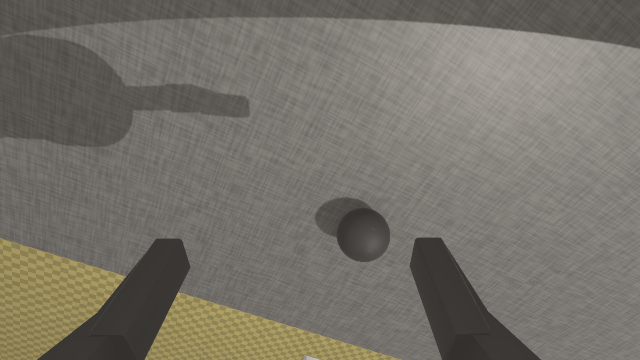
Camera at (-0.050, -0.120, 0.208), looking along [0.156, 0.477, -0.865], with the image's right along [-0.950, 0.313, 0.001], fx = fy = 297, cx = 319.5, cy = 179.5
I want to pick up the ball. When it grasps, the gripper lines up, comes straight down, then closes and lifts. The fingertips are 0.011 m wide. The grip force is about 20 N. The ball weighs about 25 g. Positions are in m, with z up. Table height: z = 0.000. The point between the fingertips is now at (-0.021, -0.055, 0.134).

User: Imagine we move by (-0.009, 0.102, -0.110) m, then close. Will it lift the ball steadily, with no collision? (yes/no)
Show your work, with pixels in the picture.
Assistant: Open fingertips: (315, 242) and (407, 242)
Their height above the table: 0.025 m
Way in: clear.
The fingers overlap it by 0.018 m from their tips.
Width at the pads: 0.041 m
Once gripped, the pads press on it about 10° from head-on.
Weight: about 25 g
Center of mass: (363, 234), 0.005 m horizontally from the middle of where it's gripped
The pads can hold that.
Answer: yes

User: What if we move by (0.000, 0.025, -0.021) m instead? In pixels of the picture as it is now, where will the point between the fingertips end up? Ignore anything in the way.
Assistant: (321, 257)

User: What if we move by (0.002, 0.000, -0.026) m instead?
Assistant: (299, 208)
